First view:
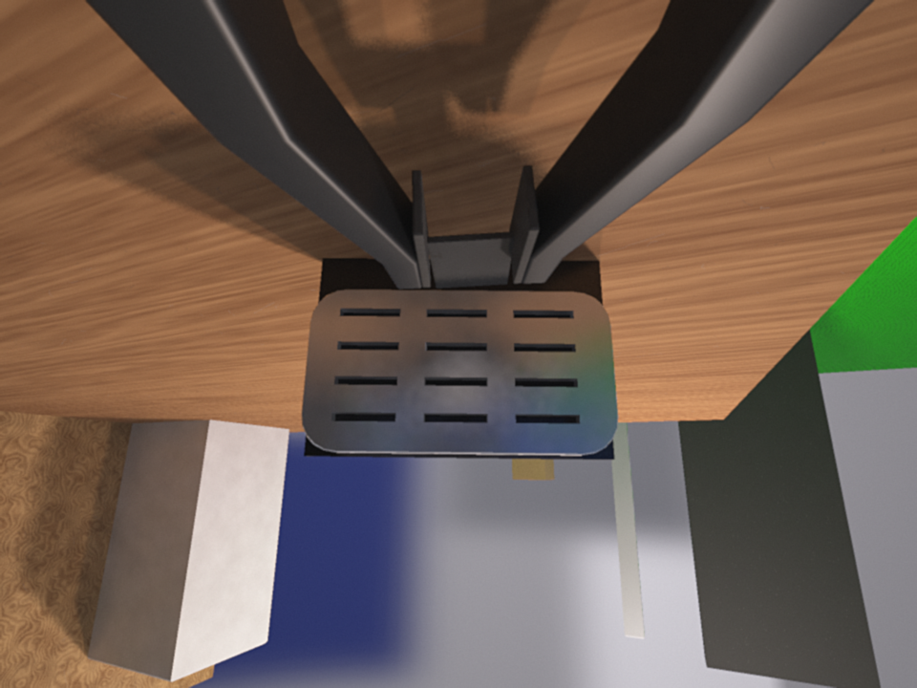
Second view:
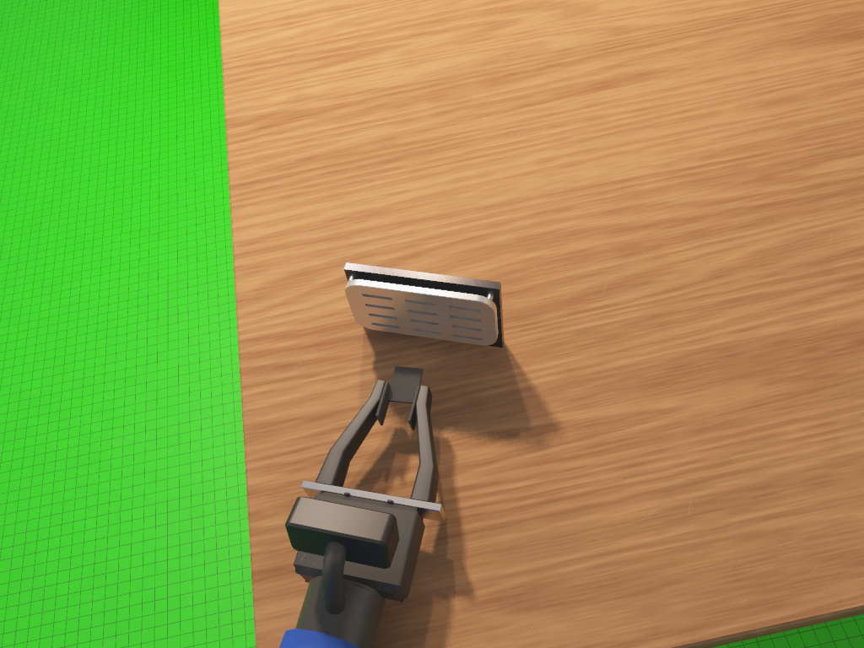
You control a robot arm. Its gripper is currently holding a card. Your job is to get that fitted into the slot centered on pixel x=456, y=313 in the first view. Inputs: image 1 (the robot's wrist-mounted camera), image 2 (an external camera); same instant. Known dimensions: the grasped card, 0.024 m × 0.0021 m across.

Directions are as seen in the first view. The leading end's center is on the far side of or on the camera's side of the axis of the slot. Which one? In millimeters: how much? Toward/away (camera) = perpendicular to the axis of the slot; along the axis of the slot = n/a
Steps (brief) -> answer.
The first view: leading end at (471,283), slot at (456,313)
The second view: leading end at (409,367), slot at (426,331)
Let g be the gap along the axis, d the offset away from the first view's camera, and s the offset to the right in the first view
s ≈ 5.0 mm
In the first view it looks 10.1 mm out along the axis: 0.33 g + 0.94 d - 0.04 s = 10.1
In the second view it looks 32.8 mm out along the axis: 0.87 g + 0.48 d + 0.11 s = 32.8
Solving: g = 38.5 mm, d = -2.6 mm
=> 2.6 mm to the camera's side

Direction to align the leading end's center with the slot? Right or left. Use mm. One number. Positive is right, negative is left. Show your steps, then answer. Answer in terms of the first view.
Leading end at (471,283), slot at (456,313)
Gap along the axis ≈ 38.5 mm
Pushed straight in, it lands at (468,319)
Its miss has a component of 12.0 px right
Scale that way ≈ 2.38 px/mm
Offset = 12.0 / 2.38 = 5.0 mm
=> -5.0

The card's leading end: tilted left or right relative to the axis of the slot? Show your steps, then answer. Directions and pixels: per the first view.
Leading end at (471,283)
30 mm back along its center line: (470,240)
If it were straight, that would be at (474,241)
The difference has a component of 4.3 px left
At about 3.59 px/mm, that's 4.3 / 3.59 = 1.2 mm
Its back end leans asin(1.2 / 30) = 2° that way, so its leading end points right
=> right

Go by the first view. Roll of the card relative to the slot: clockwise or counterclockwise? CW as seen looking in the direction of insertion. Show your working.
Across its leading end, its midline runs from (436,285) to (506,281)
Matched to the slot, that would run from (436,283) to (506,283)
So it's rolled about 3° counterclockwise
=> counterclockwise

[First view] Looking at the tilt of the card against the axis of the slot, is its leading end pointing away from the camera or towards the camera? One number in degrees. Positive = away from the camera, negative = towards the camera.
0
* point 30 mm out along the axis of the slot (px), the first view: (456,285)
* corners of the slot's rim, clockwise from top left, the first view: (426,308), (487,309), (487,317), (426,317)
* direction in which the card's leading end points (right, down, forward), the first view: [0.04, 0.27, 0.96]
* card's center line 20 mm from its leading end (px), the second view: (404,389)
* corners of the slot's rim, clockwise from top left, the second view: (411,328), (440,332), (440,334), (412,330)
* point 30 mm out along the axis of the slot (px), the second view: (418,361)
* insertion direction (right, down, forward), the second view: [0.23, -0.83, 0.50]
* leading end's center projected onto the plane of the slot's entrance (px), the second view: (420,329)
